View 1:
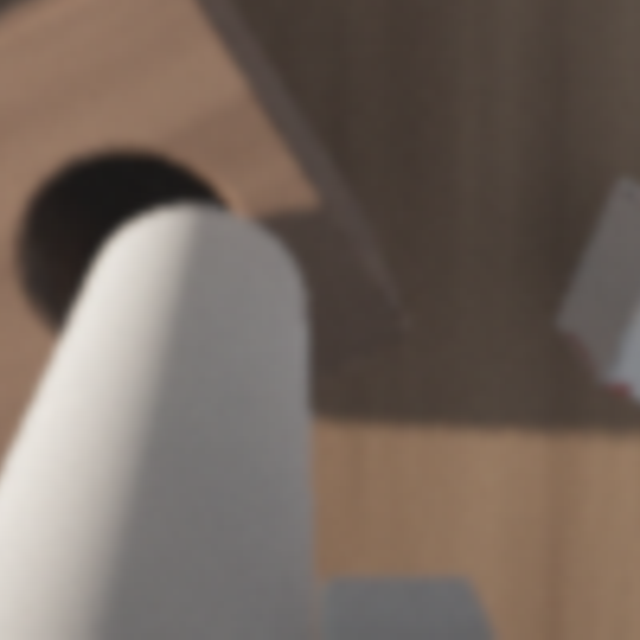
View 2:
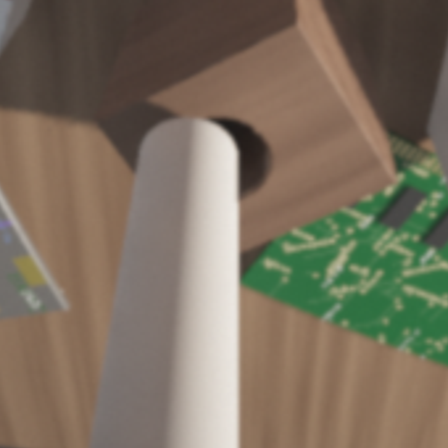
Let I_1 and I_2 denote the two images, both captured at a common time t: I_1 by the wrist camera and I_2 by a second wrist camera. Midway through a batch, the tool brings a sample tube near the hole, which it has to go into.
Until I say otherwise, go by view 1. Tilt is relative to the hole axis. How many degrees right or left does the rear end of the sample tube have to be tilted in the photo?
2° right.
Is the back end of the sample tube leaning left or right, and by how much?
Left, 2°
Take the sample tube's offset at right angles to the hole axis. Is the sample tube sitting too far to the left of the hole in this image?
No
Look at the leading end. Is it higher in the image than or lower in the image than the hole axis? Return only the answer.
Lower
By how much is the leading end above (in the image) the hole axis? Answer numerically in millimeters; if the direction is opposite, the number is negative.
-3.2
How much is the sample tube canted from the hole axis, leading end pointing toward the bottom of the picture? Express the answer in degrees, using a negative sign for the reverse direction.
1
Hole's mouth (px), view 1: (132, 255)
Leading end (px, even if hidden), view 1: (197, 303)
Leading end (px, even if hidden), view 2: (188, 154)
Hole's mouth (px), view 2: (219, 160)
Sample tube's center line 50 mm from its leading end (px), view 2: (168, 389)
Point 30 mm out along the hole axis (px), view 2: (207, 278)
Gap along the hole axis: 3.0 mm
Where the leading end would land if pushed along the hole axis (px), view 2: (189, 144)
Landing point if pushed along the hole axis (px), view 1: (197, 294)
